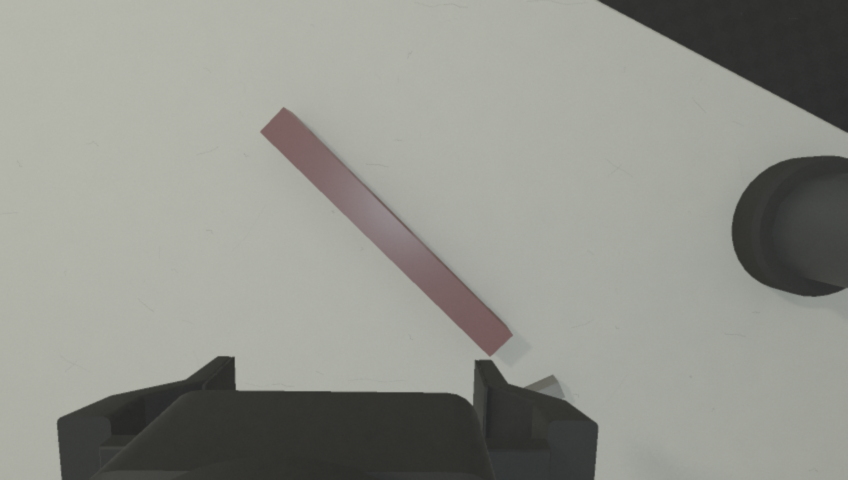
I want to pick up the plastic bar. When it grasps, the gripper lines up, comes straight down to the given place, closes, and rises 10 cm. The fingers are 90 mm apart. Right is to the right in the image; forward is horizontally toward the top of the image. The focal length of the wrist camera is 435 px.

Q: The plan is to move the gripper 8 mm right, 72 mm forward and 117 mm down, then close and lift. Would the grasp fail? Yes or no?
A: Yes

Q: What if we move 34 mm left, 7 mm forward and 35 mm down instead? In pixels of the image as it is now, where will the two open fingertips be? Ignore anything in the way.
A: (189, 335) and (388, 338)

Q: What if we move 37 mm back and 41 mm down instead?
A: (274, 418) and (460, 419)

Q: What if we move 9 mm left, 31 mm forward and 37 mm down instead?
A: (245, 281) and (443, 284)

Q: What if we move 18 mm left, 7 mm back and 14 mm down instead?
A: (206, 386) and (426, 389)
